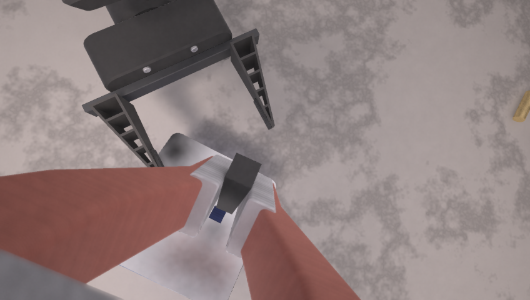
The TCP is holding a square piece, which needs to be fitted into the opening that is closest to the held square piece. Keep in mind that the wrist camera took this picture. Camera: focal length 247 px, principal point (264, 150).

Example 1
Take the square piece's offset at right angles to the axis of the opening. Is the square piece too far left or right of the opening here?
right
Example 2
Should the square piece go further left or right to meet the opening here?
left
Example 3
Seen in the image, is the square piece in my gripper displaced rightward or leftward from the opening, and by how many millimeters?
Rightward, 3 mm
